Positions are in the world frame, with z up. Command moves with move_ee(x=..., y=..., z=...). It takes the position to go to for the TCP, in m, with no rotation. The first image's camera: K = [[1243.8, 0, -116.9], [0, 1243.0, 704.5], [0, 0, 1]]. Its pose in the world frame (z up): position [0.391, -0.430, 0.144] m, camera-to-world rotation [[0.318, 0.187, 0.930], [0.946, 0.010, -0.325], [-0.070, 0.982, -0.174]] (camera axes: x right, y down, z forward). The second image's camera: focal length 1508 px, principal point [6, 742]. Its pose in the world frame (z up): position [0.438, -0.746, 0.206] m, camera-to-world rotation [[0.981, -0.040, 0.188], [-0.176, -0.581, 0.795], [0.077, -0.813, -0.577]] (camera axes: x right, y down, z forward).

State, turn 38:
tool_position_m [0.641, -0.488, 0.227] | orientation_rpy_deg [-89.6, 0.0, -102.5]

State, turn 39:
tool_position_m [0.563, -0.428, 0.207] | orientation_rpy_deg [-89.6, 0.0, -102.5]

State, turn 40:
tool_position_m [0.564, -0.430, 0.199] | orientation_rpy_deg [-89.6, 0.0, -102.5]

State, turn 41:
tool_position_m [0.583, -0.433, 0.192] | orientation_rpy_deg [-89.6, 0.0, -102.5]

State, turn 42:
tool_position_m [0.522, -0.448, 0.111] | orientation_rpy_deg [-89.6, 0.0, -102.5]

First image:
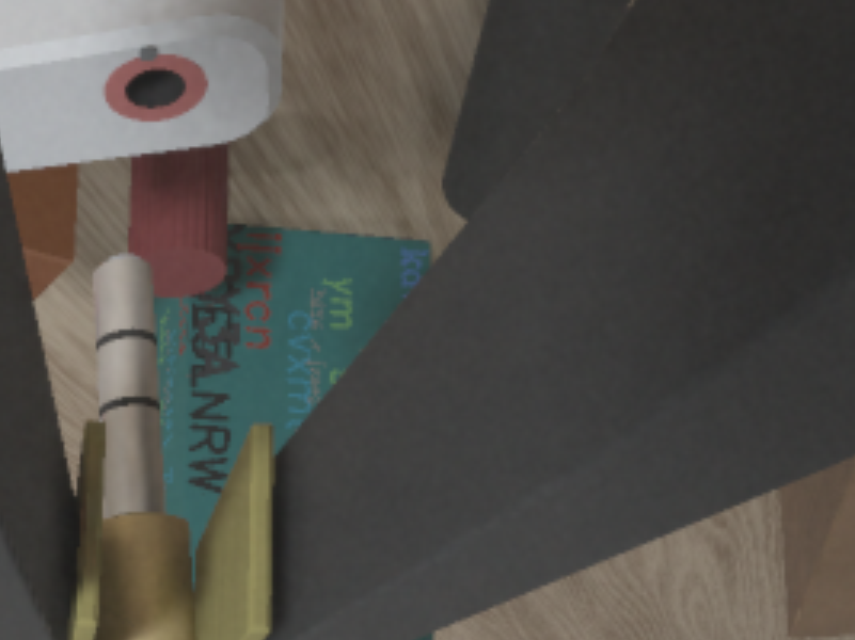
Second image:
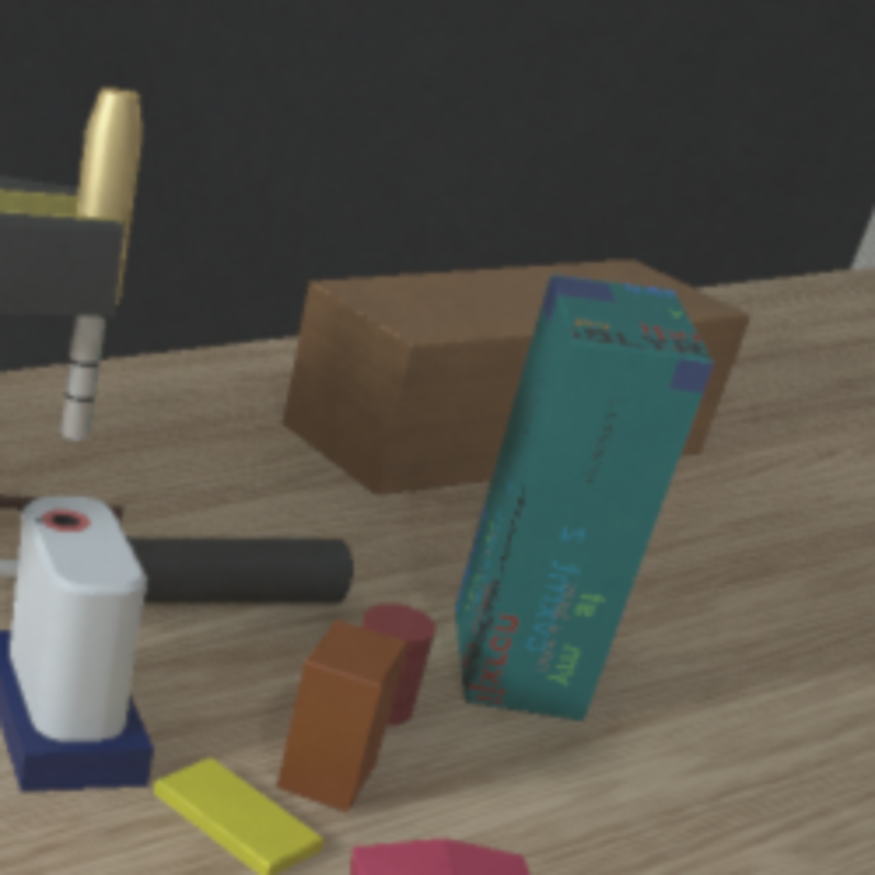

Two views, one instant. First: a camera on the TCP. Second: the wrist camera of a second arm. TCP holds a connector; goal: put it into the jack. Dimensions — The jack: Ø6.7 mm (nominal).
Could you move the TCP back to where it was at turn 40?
move_ee(x=0.564, y=-0.430, z=0.199)

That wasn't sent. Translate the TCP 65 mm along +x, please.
move_ee(x=0.587, y=-0.448, z=0.111)
